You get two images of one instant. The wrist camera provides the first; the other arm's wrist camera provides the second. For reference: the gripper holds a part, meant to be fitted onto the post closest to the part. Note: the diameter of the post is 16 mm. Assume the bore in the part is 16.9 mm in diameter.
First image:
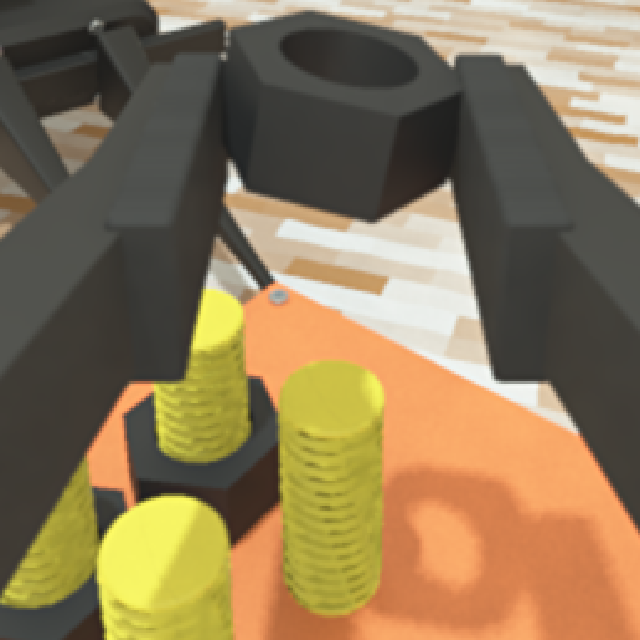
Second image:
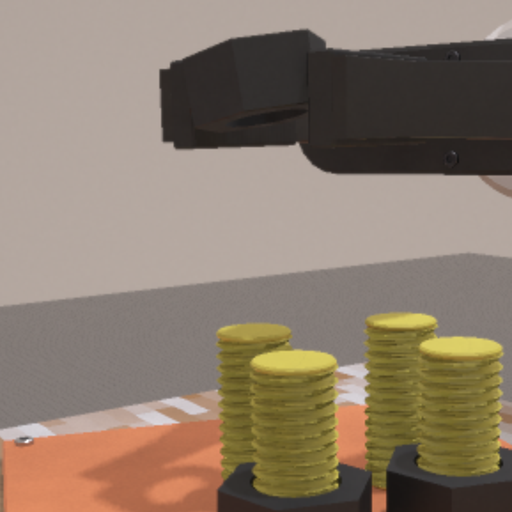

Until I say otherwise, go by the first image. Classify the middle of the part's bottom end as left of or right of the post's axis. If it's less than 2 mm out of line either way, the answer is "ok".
ok
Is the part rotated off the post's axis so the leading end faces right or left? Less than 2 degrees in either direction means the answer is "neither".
Left
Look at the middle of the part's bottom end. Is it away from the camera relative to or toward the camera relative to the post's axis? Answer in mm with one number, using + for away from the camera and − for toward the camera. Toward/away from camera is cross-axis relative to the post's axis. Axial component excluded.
-6
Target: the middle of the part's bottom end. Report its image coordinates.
[328, 157]
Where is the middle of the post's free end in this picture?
[331, 393]
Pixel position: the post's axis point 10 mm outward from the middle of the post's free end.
[331, 337]
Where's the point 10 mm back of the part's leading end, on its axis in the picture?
[343, 84]
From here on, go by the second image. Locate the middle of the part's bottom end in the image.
[266, 118]
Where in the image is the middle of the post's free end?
[253, 330]
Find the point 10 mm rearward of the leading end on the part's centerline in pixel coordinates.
[258, 67]
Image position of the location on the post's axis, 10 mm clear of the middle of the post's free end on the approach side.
[252, 281]
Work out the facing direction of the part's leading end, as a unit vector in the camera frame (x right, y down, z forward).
[0.17, 0.98, 0.11]
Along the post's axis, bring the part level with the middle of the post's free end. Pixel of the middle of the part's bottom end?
[271, 325]
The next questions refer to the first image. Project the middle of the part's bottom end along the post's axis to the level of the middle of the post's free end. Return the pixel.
[329, 424]
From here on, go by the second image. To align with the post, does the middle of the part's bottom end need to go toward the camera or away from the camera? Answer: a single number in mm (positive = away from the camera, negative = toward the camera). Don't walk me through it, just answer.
-5
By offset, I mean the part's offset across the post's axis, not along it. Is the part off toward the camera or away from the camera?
away from the camera
